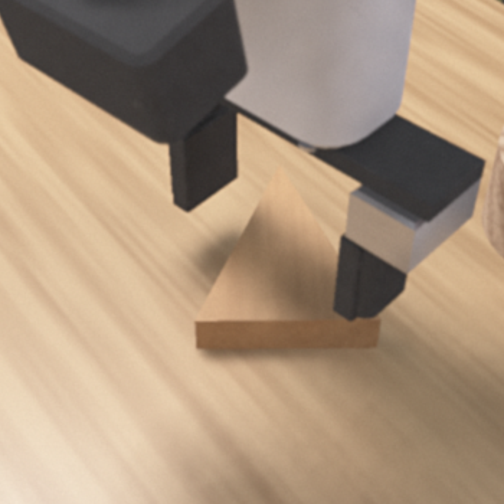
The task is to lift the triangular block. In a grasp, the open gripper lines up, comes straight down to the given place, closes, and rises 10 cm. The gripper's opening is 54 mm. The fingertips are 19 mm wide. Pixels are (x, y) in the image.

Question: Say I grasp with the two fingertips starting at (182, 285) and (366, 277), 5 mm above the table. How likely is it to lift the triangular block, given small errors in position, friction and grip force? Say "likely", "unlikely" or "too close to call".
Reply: likely
